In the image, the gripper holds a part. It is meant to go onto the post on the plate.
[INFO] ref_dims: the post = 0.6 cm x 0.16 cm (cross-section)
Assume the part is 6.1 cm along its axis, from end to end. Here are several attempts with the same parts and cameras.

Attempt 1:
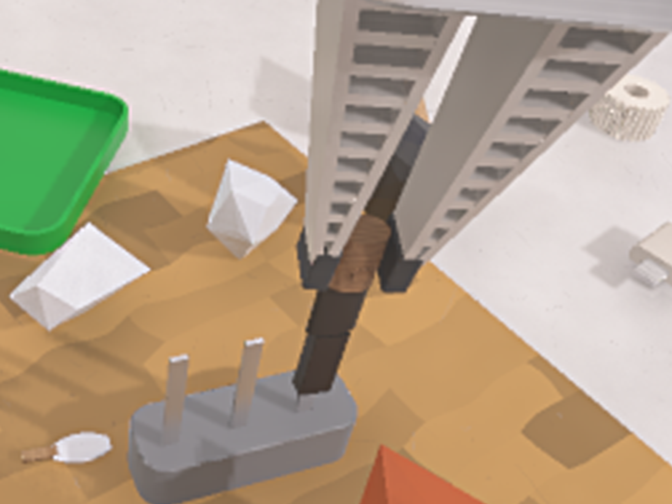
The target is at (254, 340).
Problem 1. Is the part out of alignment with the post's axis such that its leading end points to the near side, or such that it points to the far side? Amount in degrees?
1° to the near side

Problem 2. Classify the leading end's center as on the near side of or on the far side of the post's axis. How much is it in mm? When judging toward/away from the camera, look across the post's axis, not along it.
14.8 mm to the near side

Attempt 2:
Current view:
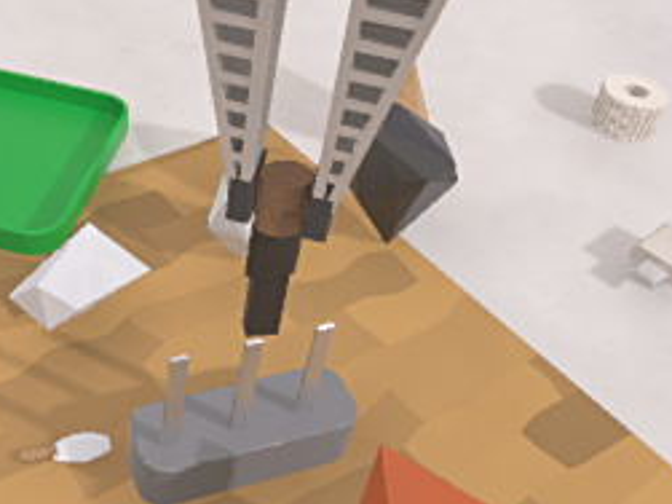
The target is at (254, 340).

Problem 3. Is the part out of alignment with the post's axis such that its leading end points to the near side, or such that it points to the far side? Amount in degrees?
3° to the far side

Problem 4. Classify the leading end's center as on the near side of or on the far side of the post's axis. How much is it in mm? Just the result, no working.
1.7 mm to the near side

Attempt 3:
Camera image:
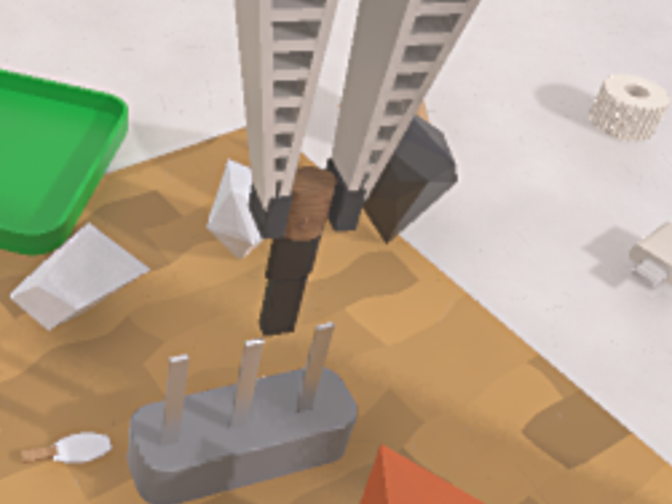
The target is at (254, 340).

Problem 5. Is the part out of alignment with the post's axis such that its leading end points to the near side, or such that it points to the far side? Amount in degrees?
3° to the far side

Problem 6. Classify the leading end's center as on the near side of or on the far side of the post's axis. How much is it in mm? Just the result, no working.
5.9 mm to the far side

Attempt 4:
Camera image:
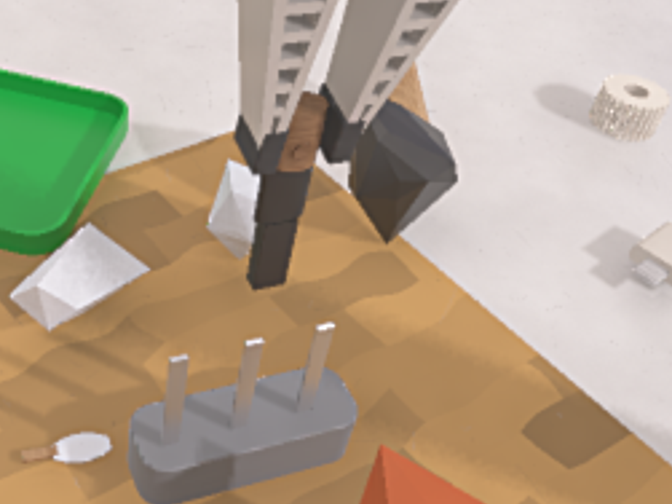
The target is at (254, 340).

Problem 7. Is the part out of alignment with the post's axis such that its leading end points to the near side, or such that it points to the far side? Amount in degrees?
0°

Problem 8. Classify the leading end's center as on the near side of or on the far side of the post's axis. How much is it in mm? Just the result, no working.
0.0 mm
